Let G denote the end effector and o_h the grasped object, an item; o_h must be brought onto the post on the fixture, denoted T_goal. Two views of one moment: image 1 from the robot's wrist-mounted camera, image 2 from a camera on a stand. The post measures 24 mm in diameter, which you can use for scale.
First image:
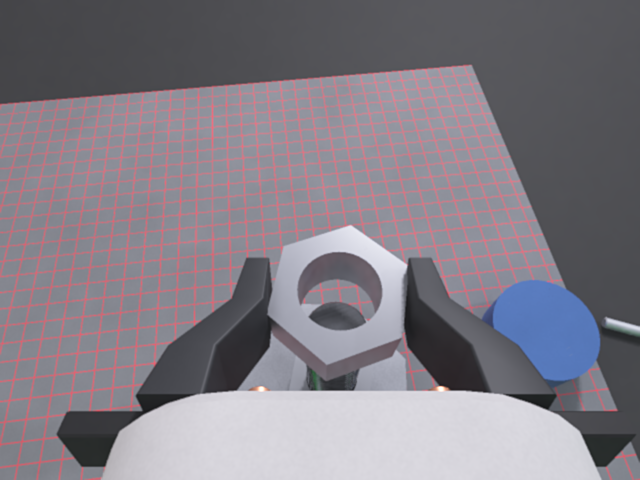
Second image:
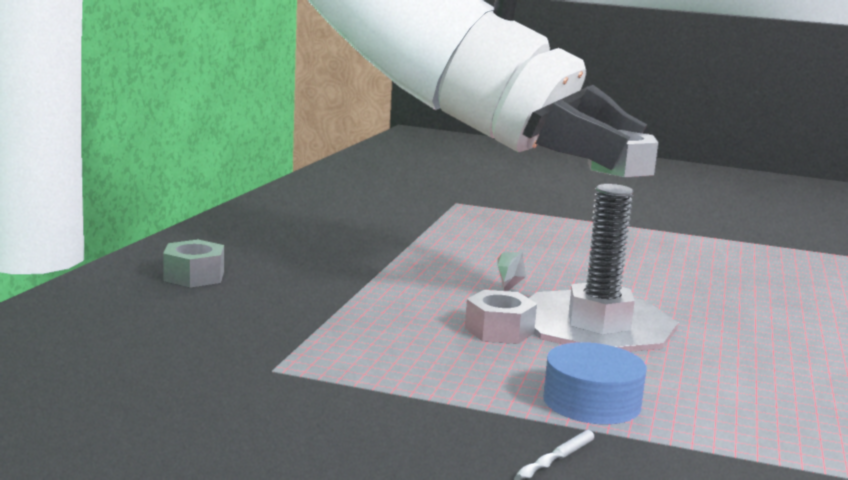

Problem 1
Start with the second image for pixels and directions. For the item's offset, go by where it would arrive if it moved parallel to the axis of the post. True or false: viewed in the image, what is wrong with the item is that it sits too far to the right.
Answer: True
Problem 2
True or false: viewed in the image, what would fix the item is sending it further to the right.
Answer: False
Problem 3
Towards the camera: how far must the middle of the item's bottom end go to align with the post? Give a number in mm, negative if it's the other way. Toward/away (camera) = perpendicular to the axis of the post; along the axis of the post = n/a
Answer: -0.4
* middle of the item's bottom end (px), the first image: [337, 313]
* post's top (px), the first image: [336, 331]
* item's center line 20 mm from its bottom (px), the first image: [339, 289]
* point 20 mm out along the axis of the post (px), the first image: [338, 311]
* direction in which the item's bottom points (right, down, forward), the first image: [0.00, 0.49, 0.87]
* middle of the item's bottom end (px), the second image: [620, 168]
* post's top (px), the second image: [614, 188]
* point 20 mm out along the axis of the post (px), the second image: [618, 157]
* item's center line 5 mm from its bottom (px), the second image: [621, 161]
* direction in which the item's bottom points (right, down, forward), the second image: [-0.06, 0.95, 0.29]
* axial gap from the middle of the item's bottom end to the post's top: 12.8 mm
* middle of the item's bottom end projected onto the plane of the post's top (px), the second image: [617, 188]
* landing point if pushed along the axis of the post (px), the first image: [336, 326]
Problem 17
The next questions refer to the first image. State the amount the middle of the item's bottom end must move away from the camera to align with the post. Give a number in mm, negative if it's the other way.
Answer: -1.9
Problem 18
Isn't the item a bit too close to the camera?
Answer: No
